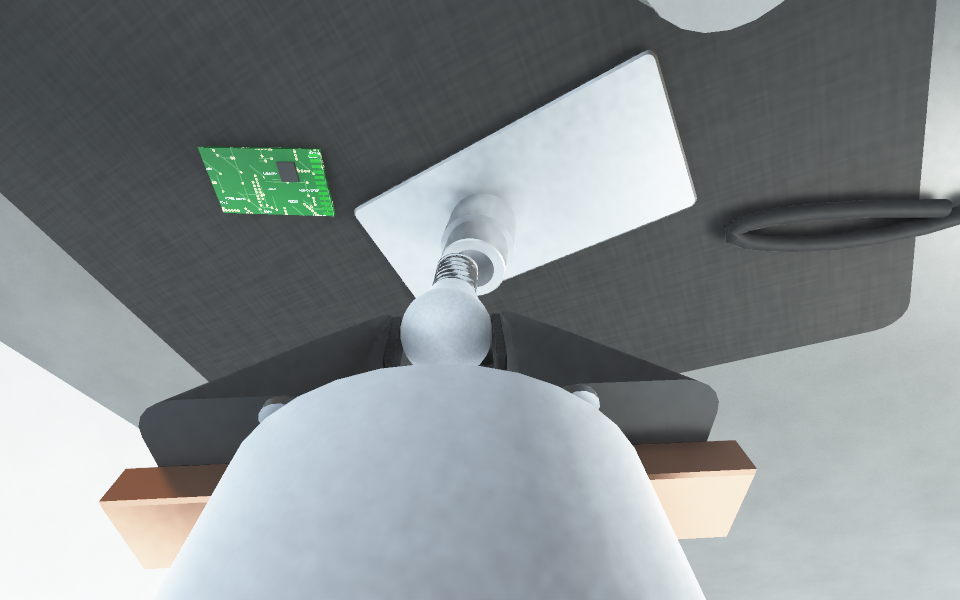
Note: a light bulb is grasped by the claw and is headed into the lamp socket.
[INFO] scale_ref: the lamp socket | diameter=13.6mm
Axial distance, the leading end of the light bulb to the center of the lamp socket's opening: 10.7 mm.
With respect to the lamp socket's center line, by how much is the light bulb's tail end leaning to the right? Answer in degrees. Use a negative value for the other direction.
4

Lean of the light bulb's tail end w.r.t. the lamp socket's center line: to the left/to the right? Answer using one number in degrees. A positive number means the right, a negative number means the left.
4

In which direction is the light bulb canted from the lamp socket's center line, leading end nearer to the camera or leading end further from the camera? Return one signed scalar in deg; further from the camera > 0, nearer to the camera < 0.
-3

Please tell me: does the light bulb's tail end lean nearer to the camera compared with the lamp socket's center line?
no

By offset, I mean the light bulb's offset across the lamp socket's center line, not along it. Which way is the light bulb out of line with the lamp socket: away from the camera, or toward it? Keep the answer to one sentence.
It is out of line toward the camera.

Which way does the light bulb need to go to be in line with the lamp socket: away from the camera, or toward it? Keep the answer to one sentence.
It needs to go away from the camera.

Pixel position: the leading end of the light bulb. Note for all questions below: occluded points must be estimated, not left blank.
(457, 269)

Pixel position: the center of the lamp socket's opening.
(472, 269)

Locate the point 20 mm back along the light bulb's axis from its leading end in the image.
(449, 317)

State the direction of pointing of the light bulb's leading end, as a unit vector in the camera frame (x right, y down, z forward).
[0.06, -0.63, 0.77]

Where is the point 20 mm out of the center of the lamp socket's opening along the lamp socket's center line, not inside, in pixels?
(462, 307)

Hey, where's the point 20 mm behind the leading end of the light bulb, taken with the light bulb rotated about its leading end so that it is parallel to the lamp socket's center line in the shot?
(444, 312)

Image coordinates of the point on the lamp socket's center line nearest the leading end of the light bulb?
(467, 288)

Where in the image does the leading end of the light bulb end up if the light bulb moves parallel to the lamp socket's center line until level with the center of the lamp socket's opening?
(463, 251)

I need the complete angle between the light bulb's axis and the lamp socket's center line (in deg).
5 degrees
